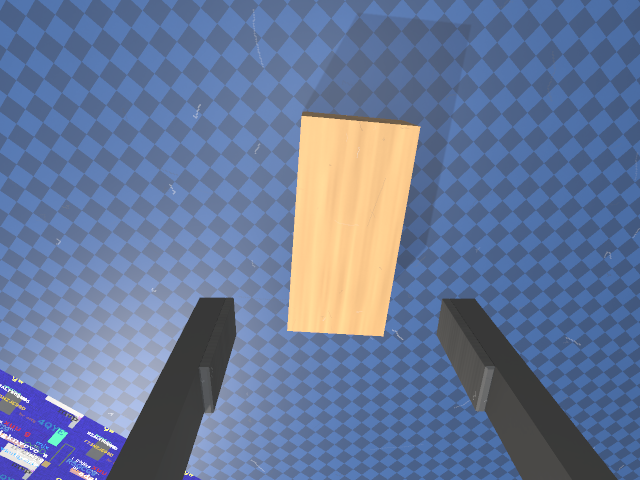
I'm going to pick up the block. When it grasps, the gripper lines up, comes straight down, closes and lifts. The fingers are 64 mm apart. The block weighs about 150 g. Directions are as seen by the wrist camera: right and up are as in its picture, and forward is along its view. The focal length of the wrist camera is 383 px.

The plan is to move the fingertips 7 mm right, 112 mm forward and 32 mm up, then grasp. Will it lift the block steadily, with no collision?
Yes

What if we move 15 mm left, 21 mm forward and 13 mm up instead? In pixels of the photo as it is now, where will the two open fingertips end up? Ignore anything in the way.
[205, 268] and [379, 269]

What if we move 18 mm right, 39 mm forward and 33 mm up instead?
[300, 217] and [453, 219]

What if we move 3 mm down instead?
[235, 327] and [438, 327]

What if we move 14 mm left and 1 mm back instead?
[187, 317] and [393, 317]
